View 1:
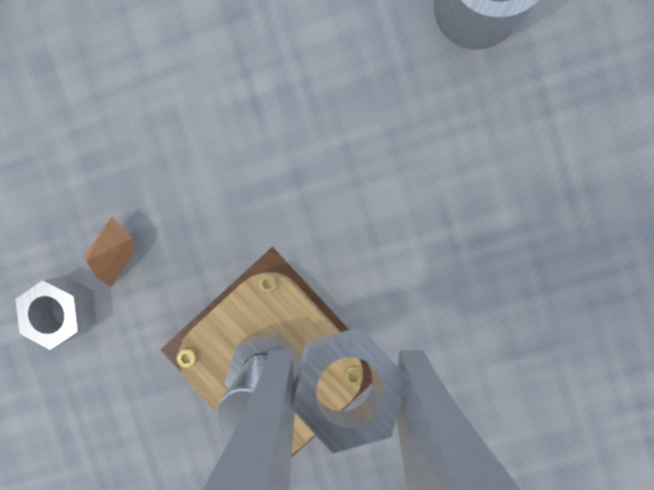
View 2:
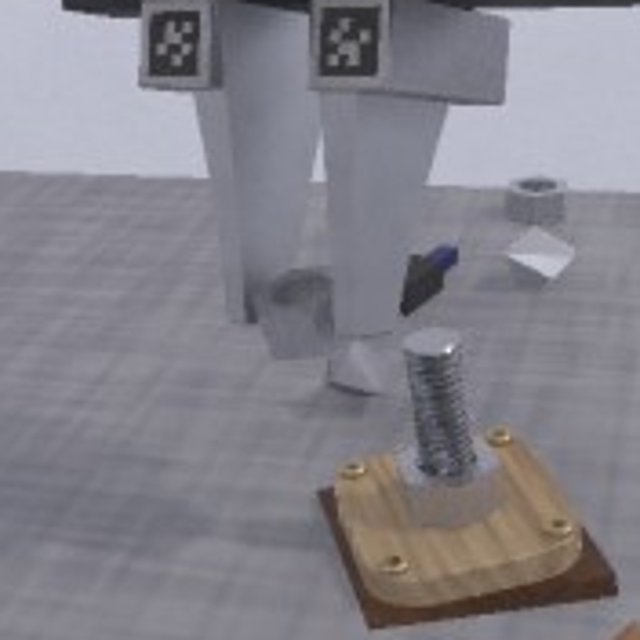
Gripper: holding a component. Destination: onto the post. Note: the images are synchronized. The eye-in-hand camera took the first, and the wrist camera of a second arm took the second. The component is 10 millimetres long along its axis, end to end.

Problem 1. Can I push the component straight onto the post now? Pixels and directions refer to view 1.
Not yet. Tilt the component's rear end 4° left and 7° away from the camera, pivoting on its leading end. Move the component 18.8 mm left and 13.2 mm away from the camera. Then slide it straight on.
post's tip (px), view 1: (242, 415)
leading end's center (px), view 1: (342, 379)
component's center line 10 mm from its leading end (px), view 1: (350, 392)
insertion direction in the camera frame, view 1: [0.00, 0.00, 1.00]
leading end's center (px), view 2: (314, 334)
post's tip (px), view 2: (431, 340)
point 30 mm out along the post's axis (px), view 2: (412, 198)
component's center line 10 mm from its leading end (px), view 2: (300, 291)
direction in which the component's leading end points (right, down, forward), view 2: [0.31, 0.85, 0.43]
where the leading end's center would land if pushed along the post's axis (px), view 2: (316, 347)
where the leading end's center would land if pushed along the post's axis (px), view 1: (342, 375)
